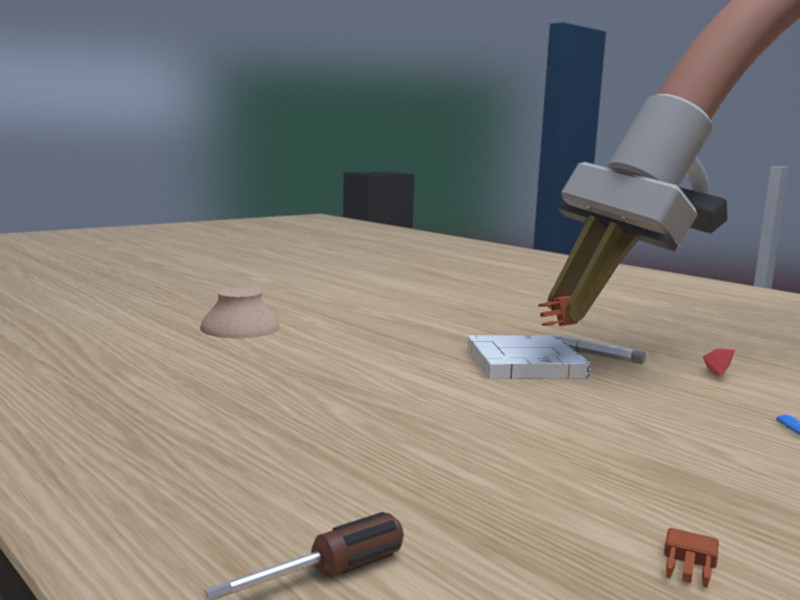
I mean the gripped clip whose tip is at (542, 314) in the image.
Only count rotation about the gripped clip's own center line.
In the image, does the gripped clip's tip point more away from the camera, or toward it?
toward
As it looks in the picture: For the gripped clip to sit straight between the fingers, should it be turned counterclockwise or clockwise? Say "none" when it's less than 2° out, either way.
clockwise
